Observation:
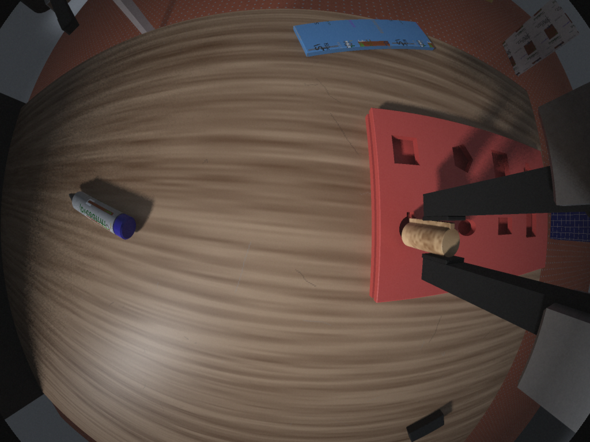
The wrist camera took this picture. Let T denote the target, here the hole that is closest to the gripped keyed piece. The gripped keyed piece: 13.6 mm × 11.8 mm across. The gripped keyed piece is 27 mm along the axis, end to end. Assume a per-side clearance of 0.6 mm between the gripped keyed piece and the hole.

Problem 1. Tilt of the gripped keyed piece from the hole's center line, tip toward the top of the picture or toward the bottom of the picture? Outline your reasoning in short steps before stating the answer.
Tip at (410, 234)
20 mm back along its center line: (439, 240)
If it were straight, that would be at (433, 236)
The difference has a component of 3.0 px toward the bottom of the picture
At about 2.47 px/mm, that's 3.0 / 2.47 = 1.2 mm
Its back end leans asin(1.2 / 20) = 3° that way, so its tip points toward the top of the picture
Answer: up
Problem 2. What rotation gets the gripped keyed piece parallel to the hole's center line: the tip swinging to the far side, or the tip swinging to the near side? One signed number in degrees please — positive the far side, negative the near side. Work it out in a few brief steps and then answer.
If it were straight, the gripped keyed piece would be seen about 29° from end-on
It's seen about 39° from end-on
Its back end leans 39 - 29 = 10° to the far side, so its tip points to the near side
Answer: 10
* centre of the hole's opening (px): (410, 228)
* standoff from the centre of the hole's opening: 2.2 mm
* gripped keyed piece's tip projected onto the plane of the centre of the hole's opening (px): (408, 234)
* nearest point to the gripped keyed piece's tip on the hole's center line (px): (412, 229)
